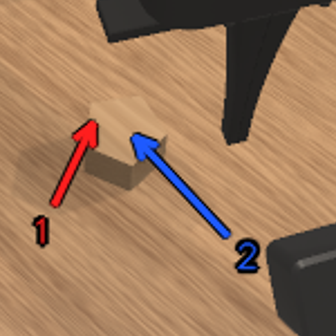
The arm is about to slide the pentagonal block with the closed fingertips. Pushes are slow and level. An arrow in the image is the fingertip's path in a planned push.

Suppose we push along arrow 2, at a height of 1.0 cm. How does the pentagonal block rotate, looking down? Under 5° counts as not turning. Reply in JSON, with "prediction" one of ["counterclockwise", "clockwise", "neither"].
{"prediction": "counterclockwise"}
